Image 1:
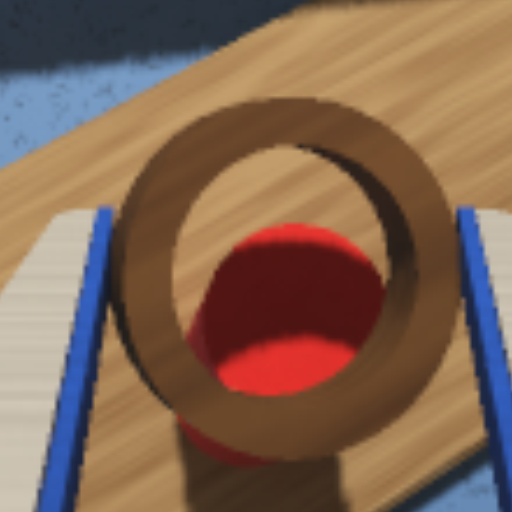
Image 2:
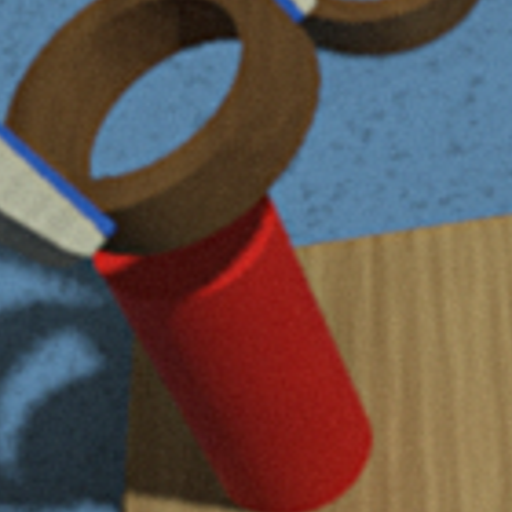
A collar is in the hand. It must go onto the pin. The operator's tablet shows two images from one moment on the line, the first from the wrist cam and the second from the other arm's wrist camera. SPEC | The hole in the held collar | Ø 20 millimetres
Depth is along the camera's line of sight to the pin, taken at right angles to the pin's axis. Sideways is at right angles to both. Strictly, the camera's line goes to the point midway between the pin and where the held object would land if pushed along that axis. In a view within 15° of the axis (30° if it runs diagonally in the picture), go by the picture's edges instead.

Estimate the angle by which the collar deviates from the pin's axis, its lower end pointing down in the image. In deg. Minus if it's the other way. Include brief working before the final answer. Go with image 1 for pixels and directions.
Lower end at (273, 268)
10 mm back along its center line: (305, 277)
If it were straight, that would be at (287, 243)
The difference has a component of 32.0 px down in the image
At about 13.1 px/mm, that's 32.0 / 13.1 = 2.4 mm
Its tail end leans asin(2.4 / 10) = 14° that way, so its lower end points up in the image
Answer: -14

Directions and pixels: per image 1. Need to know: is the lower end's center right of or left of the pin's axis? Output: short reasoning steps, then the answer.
Lower end at (273, 268), pin at (298, 320)
Gap along the axis ≈ 12.0 mm
Pushed straight on, it lands at (257, 295)
Its miss has a component of 41.1 px left
Scale that way ≈ 11.2 px/mm
Offset = 41.1 / 11.2 = 3.7 mm
Answer: Left

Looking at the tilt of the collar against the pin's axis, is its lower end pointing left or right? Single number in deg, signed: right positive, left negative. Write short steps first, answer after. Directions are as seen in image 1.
Lower end at (273, 268)
10 mm back along its center line: (305, 277)
If it were straight, that would be at (287, 243)
The difference has a component of 18.0 px right
At about 12.83 px/mm, that's 18.0 / 12.83 = 1.4 mm
Its tail end leans asin(1.4 / 10) = 8° that way, so its lower end points left
Answer: -8

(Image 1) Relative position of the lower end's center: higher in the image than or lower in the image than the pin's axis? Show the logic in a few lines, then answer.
Lower end at (273, 268), pin at (298, 320)
Gap along the axis ≈ 12.0 mm
Pushed straight on, it lands at (257, 295)
Its miss has a component of 24.5 px up in the image
Scale that way ≈ 11.56 px/mm
Offset = 24.5 / 11.56 = 2.1 mm
Answer: Higher
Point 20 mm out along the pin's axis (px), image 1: (331, 277)
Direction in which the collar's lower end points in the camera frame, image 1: [-0.25, 0.18, 0.95]
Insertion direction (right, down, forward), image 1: [-0.12, 0.43, 0.90]
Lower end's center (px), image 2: (187, 129)
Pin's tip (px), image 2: (183, 228)
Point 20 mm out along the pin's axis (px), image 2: (118, 98)
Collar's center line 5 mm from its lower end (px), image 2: (156, 99)
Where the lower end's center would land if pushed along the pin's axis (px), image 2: (223, 205)

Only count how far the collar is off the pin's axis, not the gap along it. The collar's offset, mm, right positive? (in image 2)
4.2 mm

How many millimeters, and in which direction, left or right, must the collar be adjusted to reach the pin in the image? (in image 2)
4.2 mm, left
